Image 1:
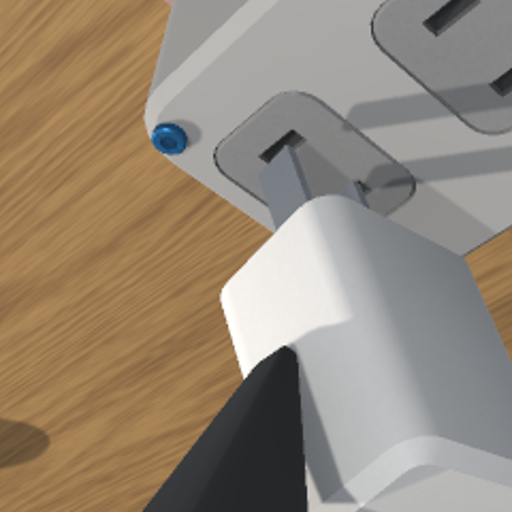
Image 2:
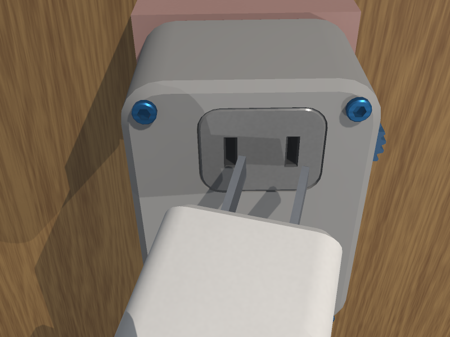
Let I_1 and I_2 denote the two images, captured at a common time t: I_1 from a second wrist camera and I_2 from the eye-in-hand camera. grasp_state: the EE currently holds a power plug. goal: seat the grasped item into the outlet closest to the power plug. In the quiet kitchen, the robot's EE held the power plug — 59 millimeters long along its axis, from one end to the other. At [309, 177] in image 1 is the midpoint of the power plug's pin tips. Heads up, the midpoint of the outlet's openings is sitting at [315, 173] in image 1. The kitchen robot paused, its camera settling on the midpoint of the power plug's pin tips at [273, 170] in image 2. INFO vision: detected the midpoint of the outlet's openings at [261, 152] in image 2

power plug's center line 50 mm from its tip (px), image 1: [416, 466]
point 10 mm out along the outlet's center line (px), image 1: [309, 223]
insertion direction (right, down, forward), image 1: [0.05, -0.84, 0.54]
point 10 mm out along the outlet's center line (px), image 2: [264, 181]
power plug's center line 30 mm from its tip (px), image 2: [237, 304]
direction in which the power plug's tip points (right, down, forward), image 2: [0.26, -0.74, 0.62]
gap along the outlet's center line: 4 mm
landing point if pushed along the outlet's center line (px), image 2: [272, 159]
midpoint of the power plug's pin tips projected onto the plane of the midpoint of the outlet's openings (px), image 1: [311, 158]
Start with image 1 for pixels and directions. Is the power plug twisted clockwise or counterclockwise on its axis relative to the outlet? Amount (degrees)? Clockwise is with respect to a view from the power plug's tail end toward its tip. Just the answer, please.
0 deg
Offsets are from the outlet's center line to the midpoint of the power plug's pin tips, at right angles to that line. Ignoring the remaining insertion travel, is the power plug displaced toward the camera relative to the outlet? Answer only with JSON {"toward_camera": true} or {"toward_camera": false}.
{"toward_camera": true}
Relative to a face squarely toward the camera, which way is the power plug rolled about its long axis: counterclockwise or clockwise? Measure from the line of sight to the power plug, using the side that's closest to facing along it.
counterclockwise
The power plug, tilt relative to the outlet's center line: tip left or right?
left
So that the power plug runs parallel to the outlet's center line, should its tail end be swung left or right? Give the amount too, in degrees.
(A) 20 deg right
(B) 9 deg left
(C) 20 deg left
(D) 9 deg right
C
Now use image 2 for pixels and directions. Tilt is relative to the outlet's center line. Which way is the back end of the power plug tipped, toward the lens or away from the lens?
Away from the lens
